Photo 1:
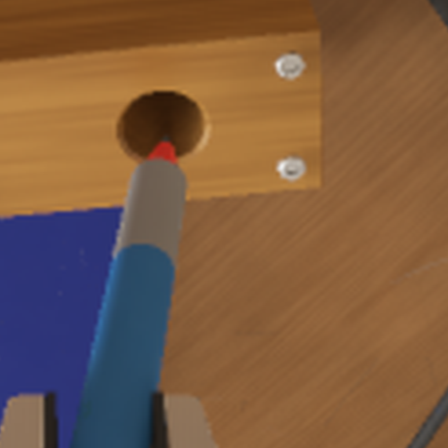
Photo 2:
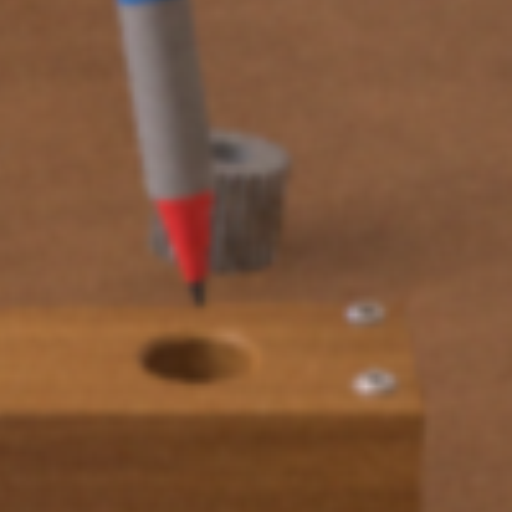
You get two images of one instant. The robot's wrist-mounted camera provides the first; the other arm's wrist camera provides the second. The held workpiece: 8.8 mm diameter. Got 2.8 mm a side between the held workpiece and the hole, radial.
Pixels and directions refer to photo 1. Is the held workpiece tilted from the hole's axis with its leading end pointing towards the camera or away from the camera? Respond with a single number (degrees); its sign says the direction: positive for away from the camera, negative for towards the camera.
7
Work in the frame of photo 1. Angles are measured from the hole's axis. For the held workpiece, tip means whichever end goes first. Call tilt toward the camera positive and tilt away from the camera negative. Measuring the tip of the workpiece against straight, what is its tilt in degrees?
-7°
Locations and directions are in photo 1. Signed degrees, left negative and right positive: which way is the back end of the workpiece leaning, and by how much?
-7°
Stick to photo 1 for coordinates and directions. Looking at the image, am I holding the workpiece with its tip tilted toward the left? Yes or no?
No
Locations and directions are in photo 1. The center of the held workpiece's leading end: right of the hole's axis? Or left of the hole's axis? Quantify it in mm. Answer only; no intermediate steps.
right, 0.4 mm
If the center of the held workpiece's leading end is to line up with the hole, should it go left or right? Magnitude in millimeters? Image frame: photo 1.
left, 0.4 mm
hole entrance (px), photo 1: (163, 129)
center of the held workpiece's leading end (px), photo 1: (166, 138)
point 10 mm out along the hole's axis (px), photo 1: (167, 161)
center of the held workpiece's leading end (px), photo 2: (200, 306)
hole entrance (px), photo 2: (198, 356)
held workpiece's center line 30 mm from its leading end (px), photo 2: (166, 81)
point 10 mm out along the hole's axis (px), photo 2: (197, 285)
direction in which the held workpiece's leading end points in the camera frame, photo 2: [0.19, 0.93, 0.31]
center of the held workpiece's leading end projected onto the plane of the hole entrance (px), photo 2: (201, 349)
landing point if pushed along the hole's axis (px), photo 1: (164, 118)
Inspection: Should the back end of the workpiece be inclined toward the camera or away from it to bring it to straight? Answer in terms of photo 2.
The back end should be inclined 7° toward the camera.
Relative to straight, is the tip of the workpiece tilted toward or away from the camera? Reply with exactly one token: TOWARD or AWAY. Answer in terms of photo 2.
TOWARD
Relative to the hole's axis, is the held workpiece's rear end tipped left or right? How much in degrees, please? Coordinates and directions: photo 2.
left, 8 deg
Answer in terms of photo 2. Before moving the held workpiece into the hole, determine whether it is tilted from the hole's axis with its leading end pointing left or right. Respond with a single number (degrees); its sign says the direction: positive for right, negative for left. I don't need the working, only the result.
8
